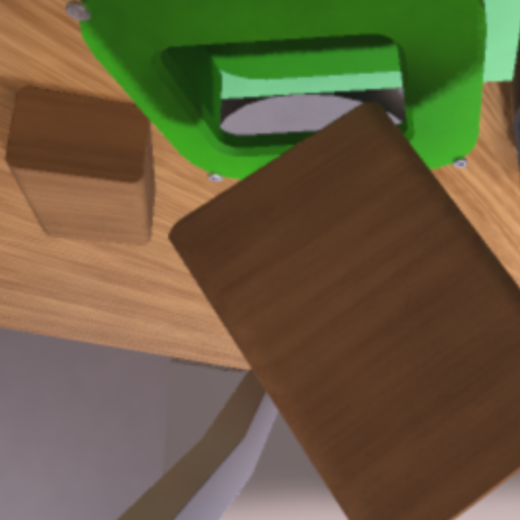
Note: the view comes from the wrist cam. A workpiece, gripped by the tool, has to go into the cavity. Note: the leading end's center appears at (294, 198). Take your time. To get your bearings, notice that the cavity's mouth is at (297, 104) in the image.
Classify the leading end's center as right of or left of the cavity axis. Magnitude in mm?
0 mm

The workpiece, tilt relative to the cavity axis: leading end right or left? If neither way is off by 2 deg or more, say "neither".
left

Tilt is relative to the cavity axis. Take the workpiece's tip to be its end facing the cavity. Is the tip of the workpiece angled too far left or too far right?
Too far left

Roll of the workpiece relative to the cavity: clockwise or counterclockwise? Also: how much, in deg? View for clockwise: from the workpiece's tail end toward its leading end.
0 deg

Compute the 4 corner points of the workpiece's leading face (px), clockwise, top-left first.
(161, 230), (375, 94), (390, 175), (232, 279)

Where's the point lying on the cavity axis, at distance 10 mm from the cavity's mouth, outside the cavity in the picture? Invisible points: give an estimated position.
(296, 136)

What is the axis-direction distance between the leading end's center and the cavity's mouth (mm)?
28 mm

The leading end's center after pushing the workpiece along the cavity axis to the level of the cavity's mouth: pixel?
(296, 105)

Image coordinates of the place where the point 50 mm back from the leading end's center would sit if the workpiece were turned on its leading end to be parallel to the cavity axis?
(290, 388)
